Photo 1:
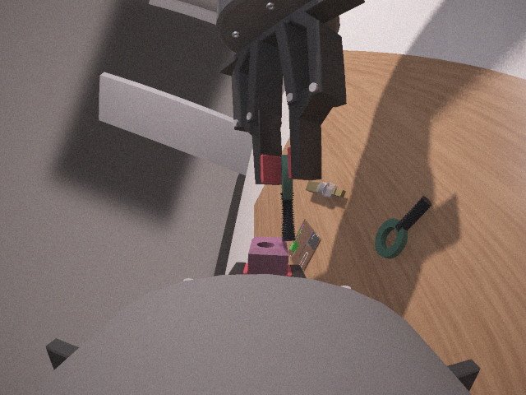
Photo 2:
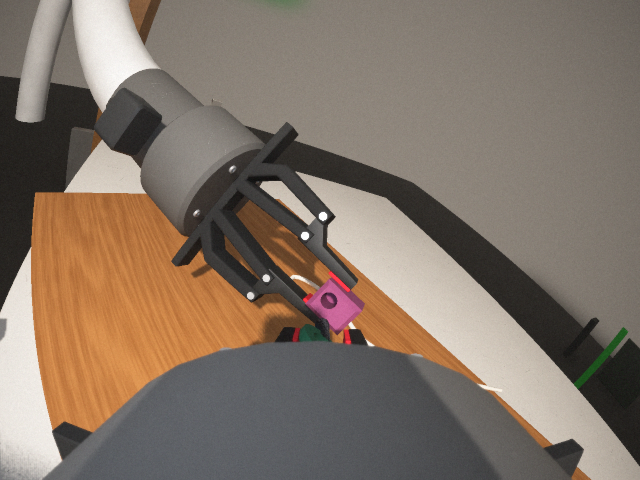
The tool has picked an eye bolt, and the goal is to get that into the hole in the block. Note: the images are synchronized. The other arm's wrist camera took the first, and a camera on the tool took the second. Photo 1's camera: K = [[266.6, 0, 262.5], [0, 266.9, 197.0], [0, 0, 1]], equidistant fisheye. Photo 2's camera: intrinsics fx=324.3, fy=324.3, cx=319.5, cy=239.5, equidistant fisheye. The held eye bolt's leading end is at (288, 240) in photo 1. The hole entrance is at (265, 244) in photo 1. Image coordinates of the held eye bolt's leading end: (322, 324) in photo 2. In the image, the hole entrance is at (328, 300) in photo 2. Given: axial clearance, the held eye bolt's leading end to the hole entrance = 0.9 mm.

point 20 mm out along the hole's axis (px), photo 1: (267, 206)
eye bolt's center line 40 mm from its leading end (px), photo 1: (286, 166)
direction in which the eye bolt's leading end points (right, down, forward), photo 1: [0.03, 1.00, -0.05]
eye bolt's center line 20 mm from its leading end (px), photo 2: (321, 337)
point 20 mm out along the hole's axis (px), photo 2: (321, 307)
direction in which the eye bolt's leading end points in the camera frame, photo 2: [0.02, -0.05, 1.00]
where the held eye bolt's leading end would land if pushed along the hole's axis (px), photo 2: (322, 324)
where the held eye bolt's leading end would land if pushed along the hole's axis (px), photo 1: (288, 241)
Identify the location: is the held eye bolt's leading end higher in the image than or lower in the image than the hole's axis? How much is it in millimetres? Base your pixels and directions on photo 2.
lower, 13.3 mm
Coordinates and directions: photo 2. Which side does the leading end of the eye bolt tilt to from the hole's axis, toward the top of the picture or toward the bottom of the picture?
up
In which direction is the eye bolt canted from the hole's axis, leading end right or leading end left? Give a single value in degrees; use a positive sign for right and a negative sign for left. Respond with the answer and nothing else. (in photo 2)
-11
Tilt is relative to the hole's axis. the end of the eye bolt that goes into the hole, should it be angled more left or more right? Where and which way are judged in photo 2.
right
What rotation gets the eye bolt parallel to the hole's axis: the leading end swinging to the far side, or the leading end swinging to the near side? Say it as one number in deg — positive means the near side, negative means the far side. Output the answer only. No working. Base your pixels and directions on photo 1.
-10
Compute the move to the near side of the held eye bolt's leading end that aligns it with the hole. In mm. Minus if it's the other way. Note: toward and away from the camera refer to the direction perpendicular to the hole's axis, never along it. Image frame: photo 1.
+7.0
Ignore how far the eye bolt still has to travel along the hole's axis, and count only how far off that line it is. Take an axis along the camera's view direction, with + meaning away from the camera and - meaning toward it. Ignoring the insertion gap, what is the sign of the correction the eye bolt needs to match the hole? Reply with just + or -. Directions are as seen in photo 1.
-
